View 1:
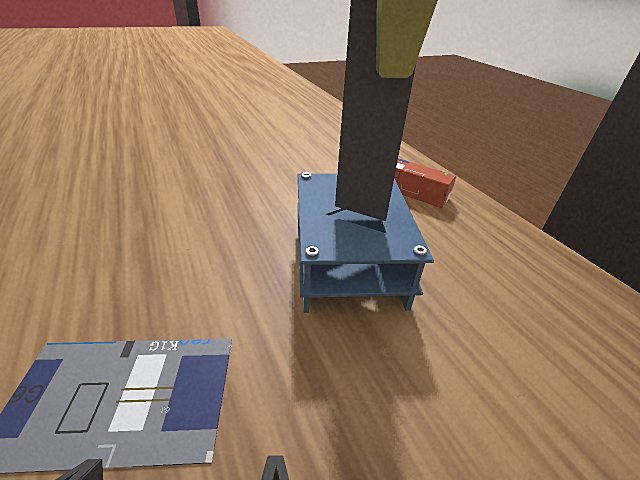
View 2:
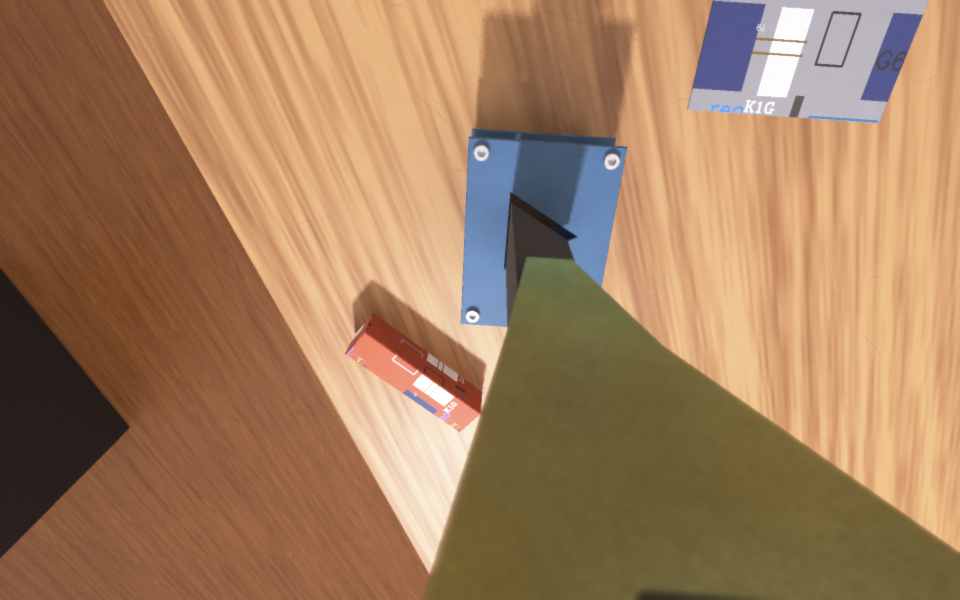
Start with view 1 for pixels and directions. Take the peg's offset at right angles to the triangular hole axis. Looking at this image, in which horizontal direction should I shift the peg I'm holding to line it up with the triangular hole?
To the left.
